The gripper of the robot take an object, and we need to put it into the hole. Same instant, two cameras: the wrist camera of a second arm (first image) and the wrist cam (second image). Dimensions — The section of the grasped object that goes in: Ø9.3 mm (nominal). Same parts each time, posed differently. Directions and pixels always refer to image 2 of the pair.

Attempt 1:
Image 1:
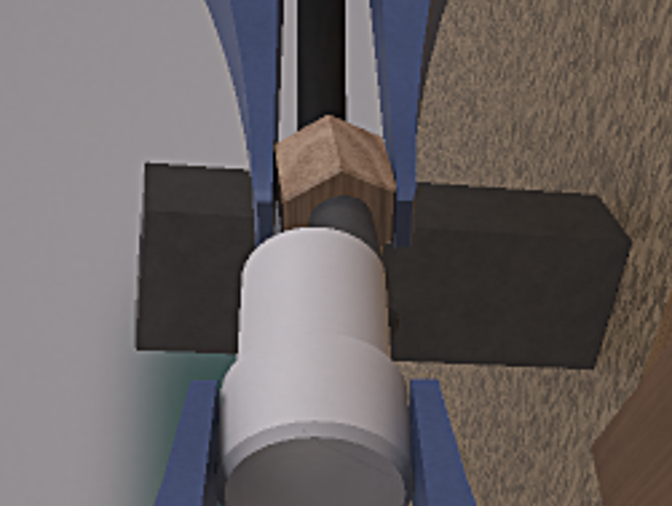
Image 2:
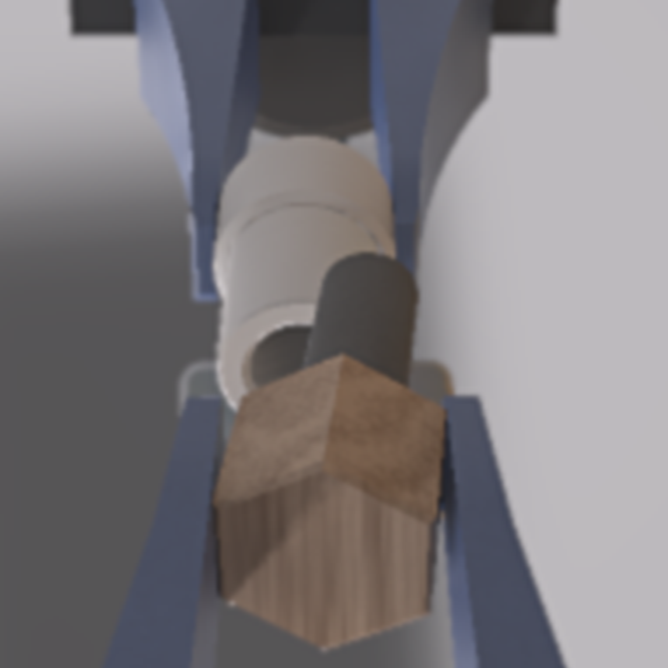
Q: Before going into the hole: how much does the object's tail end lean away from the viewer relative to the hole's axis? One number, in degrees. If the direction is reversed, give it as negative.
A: -0.1
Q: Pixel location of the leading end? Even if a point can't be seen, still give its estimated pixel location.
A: (371, 288)
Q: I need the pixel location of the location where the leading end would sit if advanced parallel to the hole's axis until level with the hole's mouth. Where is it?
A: (370, 264)
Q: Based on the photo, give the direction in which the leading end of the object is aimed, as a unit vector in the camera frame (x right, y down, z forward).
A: [0.10, -0.54, 0.84]
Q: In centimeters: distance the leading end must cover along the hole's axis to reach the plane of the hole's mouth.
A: 0.41 cm

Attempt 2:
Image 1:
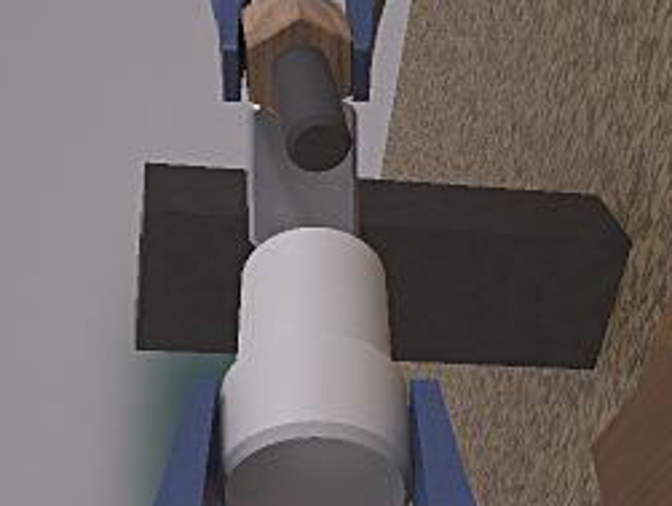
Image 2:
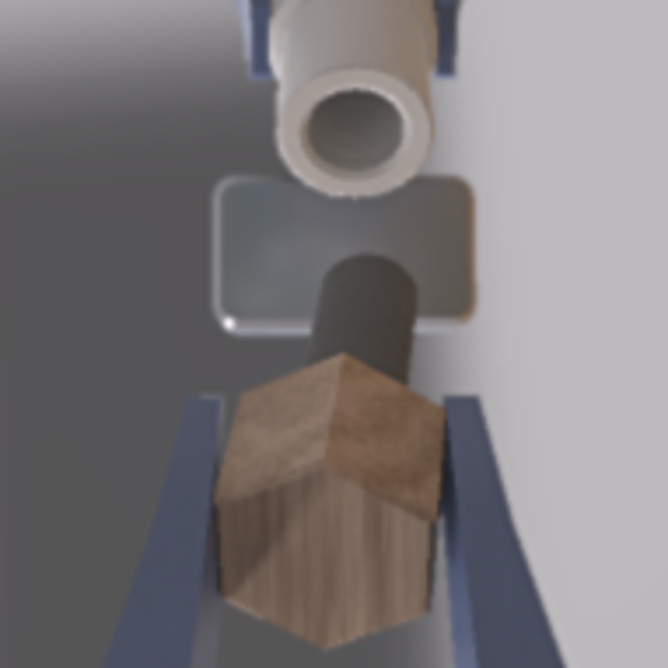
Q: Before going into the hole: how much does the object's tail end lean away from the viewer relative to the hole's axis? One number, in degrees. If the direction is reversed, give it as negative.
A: -5.7
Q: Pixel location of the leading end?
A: (370, 290)
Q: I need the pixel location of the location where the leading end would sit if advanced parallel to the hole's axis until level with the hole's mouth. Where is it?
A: (364, 124)
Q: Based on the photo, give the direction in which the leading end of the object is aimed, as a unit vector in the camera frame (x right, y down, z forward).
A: [0.10, -0.53, 0.84]
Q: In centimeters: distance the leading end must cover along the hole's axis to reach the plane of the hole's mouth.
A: 2.92 cm

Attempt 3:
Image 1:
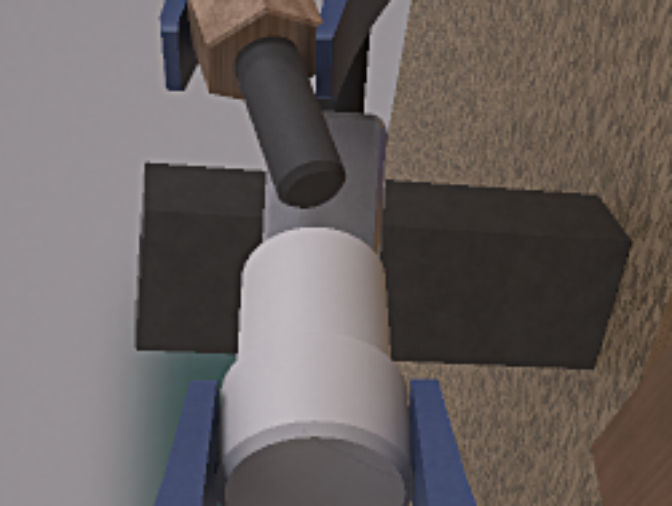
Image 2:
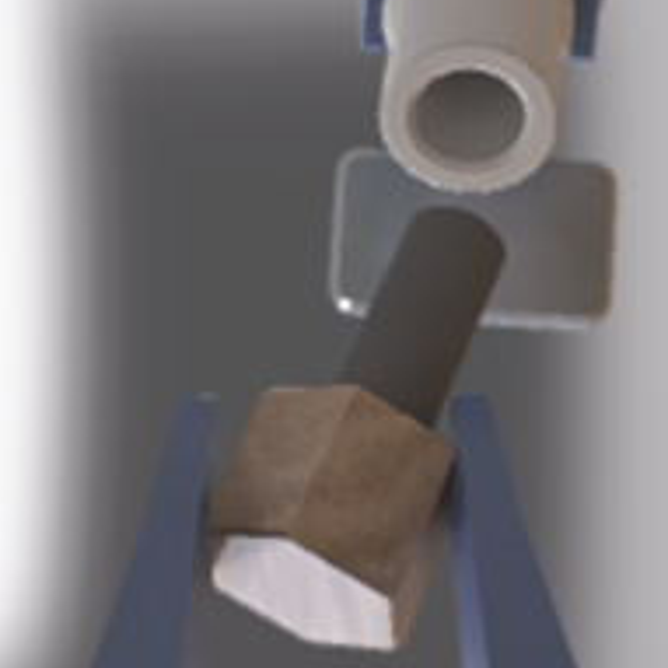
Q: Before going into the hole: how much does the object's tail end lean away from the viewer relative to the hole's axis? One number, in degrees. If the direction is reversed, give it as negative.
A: 15.5
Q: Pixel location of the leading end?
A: (461, 233)
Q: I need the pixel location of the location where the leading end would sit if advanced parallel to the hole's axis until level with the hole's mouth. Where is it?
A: (468, 141)
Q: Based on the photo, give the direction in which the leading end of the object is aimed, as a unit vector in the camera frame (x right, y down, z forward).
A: [0.37, -0.75, 0.54]
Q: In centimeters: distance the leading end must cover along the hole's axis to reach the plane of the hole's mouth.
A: 1.46 cm

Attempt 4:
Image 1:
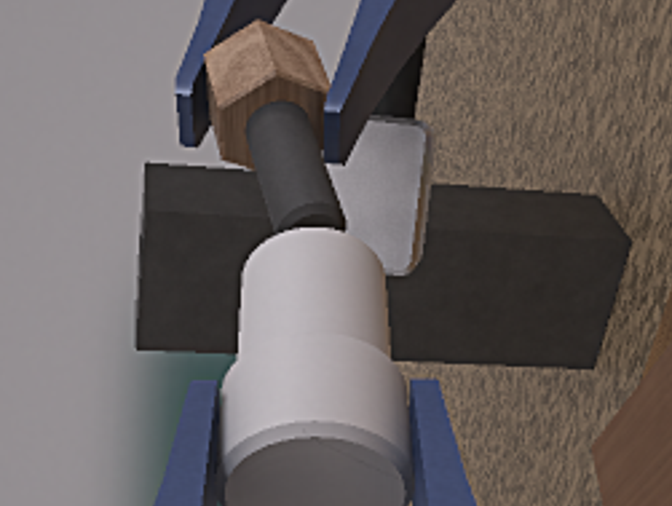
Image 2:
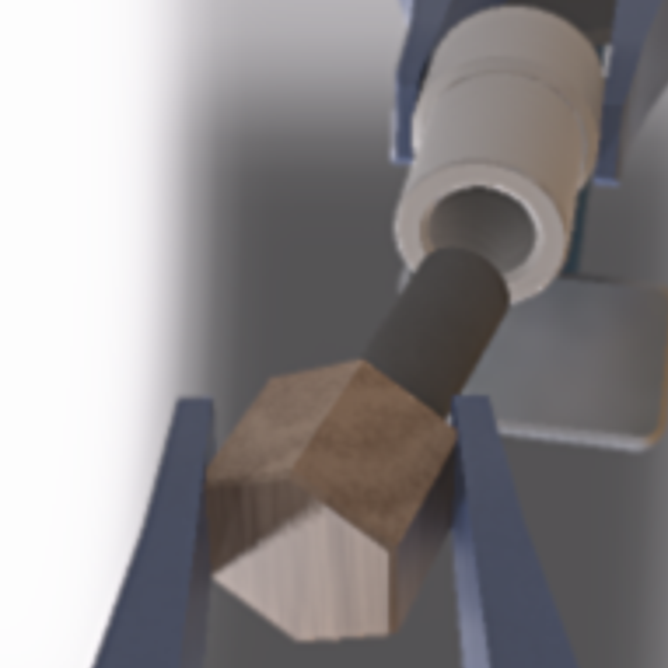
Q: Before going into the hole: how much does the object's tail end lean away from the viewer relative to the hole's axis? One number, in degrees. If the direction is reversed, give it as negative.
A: 4.3
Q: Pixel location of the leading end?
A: (466, 283)
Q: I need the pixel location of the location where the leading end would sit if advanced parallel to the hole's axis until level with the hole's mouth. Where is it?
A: (481, 220)
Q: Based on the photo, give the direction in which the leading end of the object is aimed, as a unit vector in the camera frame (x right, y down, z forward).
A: [0.40, -0.56, 0.73]
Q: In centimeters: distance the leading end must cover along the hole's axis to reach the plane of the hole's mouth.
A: 1.07 cm

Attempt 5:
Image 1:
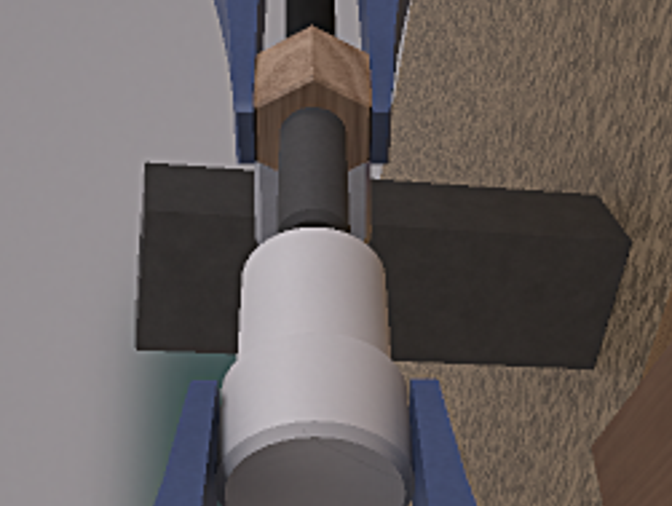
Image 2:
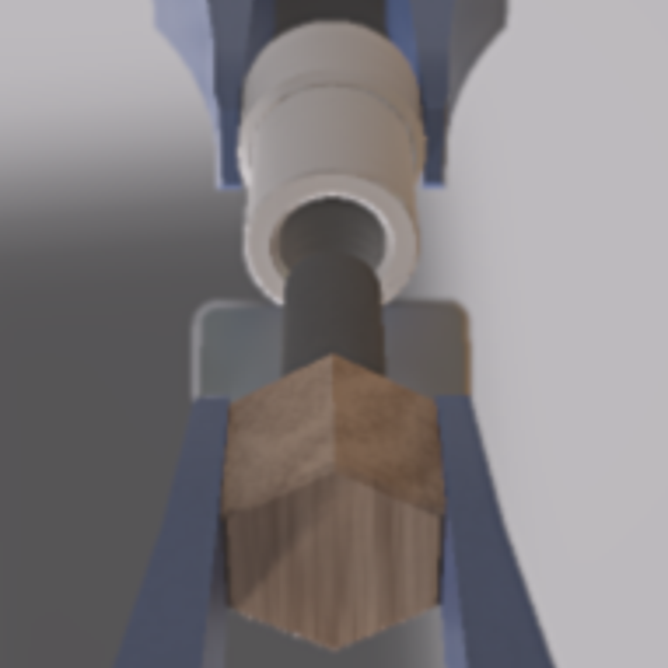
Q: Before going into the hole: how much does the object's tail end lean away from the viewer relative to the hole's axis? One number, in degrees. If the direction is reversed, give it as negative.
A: 0.0
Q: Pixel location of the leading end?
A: (332, 287)
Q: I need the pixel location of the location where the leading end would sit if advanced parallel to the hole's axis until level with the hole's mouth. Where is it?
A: (332, 247)
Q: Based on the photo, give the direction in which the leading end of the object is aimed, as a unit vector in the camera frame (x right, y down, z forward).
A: [-0.02, -0.54, 0.84]
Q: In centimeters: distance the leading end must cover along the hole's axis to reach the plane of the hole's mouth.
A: 0.70 cm

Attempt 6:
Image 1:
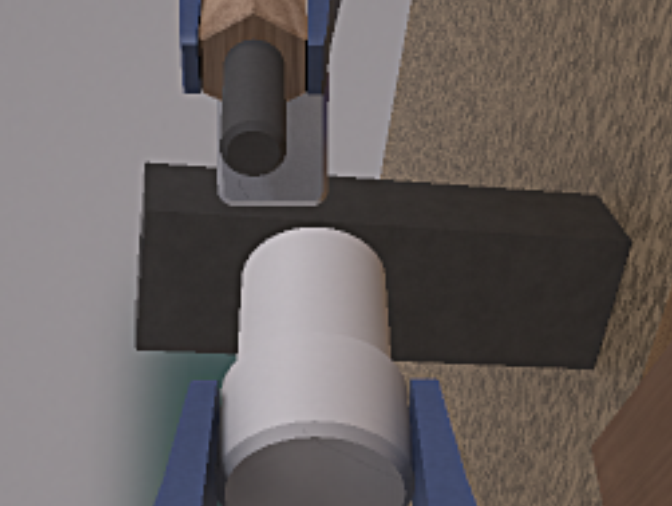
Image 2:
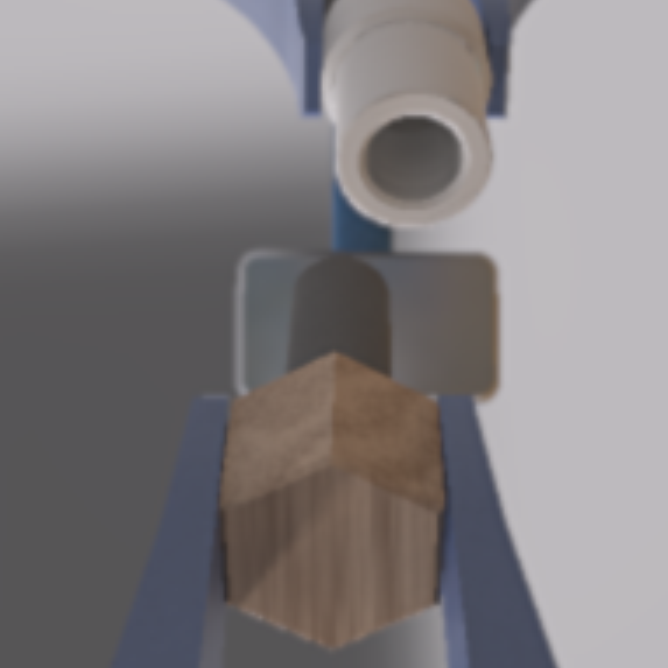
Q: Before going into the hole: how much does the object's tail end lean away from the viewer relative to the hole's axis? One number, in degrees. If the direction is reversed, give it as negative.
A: -1.8
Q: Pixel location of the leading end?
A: (341, 293)
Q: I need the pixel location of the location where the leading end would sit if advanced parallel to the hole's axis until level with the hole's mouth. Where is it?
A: (339, 155)
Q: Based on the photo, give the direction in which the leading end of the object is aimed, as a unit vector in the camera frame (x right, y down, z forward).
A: [0.01, -0.51, 0.86]
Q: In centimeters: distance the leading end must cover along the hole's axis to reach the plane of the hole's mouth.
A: 2.71 cm
